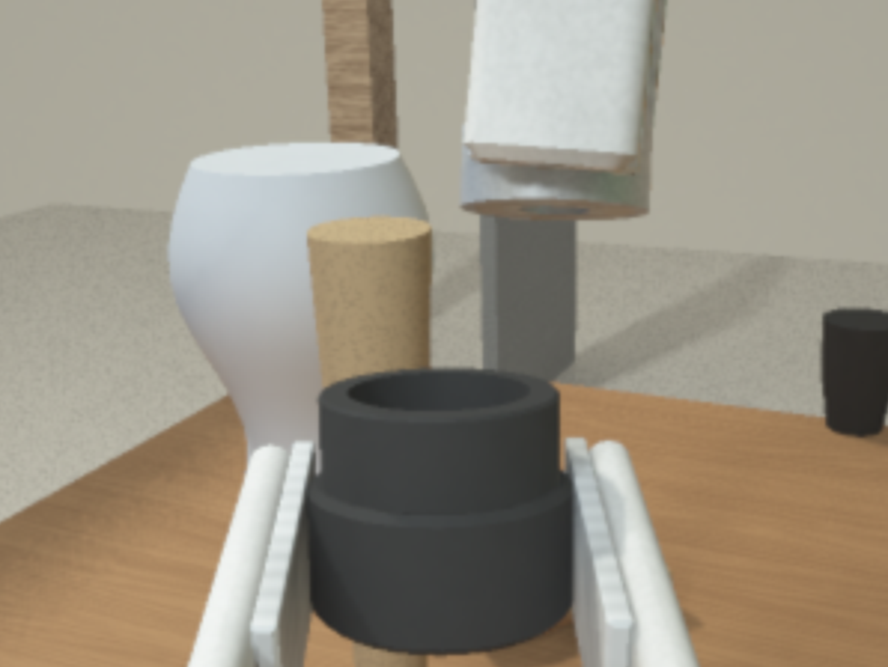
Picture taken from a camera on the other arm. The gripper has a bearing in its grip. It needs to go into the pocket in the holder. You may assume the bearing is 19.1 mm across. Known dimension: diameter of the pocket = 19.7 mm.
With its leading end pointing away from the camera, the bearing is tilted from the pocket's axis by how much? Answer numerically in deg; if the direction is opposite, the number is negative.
-10
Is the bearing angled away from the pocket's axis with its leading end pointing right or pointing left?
Left
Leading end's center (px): x=553, y=210
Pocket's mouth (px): x=439, y=390
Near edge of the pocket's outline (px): x=434, y=411
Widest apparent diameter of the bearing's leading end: 189 px
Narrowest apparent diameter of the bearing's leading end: 22 px
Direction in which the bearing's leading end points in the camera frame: [-0.04, 1.00, 0.01]
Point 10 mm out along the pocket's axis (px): x=437, y=297
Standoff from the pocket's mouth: 19.2 mm
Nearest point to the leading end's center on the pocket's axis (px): x=436, y=210
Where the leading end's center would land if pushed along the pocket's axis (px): x=553, y=395
